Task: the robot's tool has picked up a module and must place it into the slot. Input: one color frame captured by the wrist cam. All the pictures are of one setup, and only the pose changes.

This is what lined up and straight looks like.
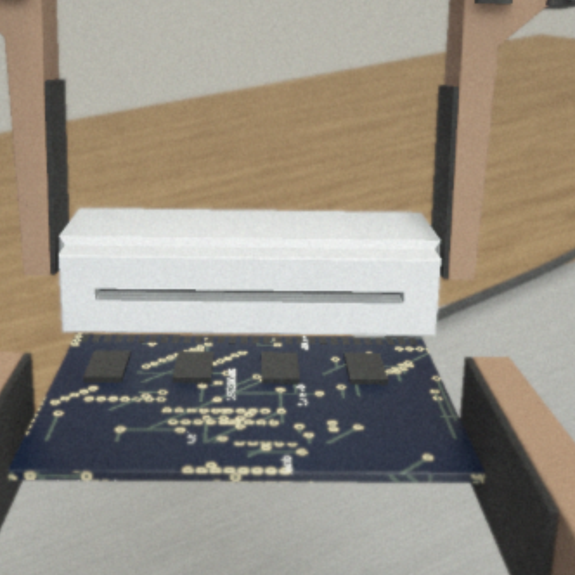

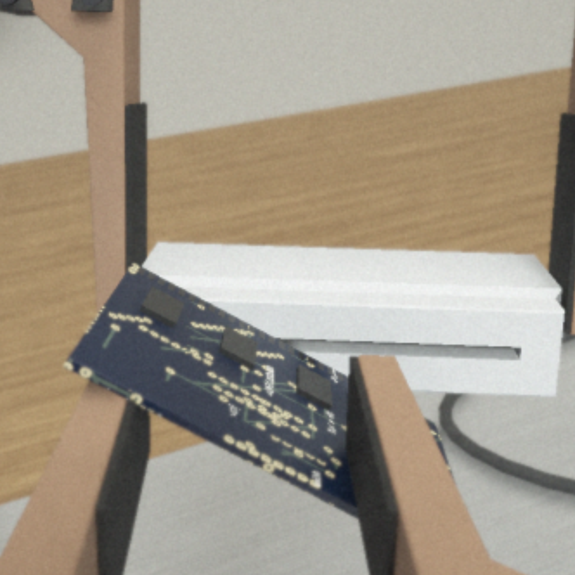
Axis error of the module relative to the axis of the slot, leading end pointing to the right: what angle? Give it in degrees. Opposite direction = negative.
-2

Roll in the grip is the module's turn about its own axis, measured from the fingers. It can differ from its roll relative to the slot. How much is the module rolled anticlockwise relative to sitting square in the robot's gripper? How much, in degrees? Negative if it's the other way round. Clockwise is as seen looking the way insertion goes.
-28
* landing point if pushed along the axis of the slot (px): [285, 342]

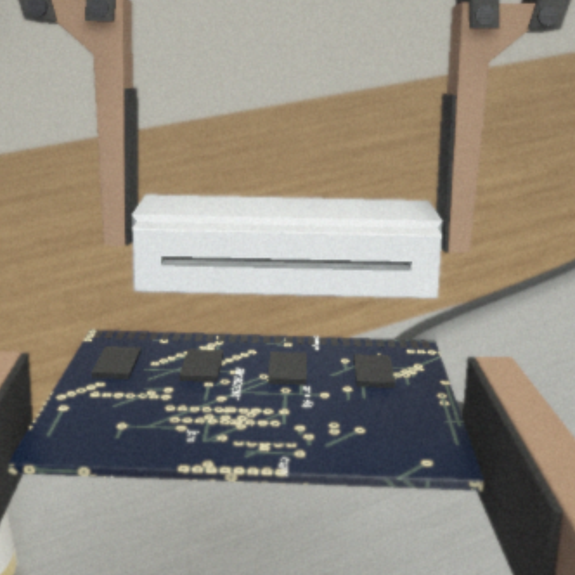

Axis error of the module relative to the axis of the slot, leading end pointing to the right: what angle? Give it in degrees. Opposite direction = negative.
1

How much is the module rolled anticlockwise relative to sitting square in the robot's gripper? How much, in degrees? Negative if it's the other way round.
0
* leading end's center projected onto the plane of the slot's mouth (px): [268, 241]

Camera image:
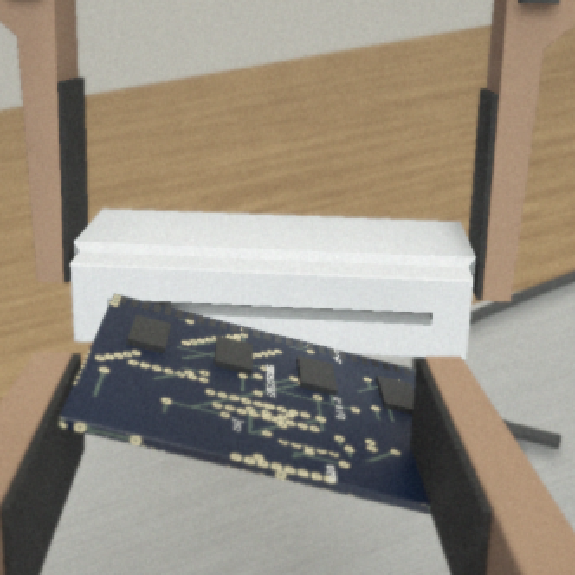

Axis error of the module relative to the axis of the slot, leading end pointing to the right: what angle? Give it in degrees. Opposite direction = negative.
-5

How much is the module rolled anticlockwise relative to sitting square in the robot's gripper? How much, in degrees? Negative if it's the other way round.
-14
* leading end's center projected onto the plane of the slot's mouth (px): [286, 312]

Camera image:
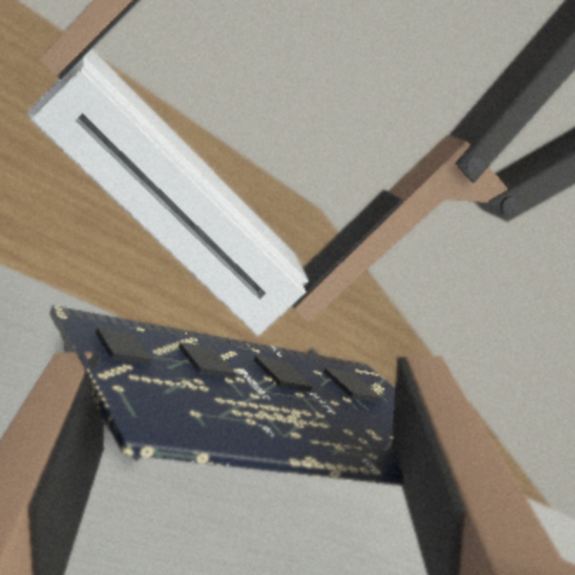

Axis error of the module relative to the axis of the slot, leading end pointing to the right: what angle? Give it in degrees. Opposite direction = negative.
-16

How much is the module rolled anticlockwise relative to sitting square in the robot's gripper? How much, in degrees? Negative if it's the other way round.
-19
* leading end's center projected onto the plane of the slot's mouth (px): [203, 237]

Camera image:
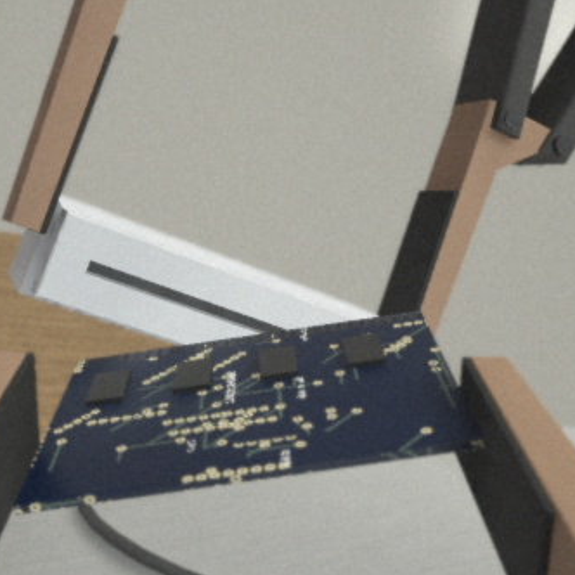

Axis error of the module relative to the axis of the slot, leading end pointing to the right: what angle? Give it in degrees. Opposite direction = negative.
19

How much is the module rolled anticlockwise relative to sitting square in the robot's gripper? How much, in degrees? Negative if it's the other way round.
10
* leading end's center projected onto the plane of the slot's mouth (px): [223, 320]

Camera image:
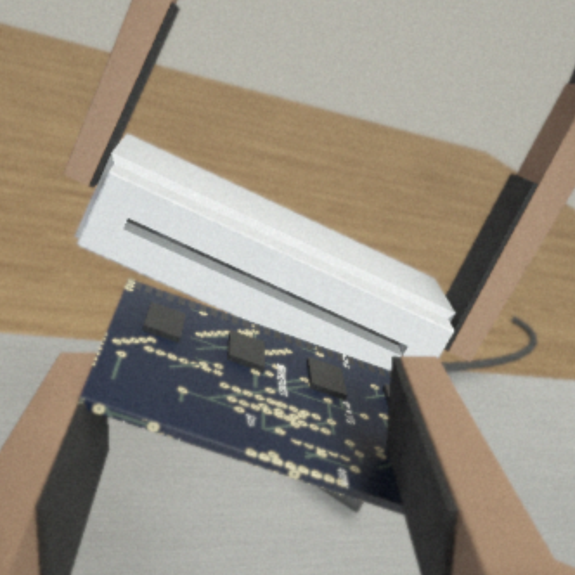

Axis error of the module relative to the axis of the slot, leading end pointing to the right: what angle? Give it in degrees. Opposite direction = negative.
0

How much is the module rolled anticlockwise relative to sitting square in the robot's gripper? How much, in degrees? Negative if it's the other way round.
-20
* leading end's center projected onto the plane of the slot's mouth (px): [286, 298]

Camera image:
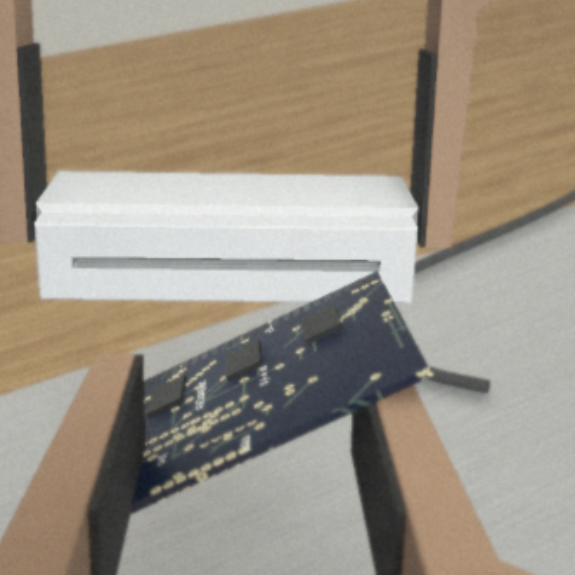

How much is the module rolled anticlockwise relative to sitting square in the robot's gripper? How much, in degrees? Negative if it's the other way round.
27
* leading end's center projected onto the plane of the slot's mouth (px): [226, 290]
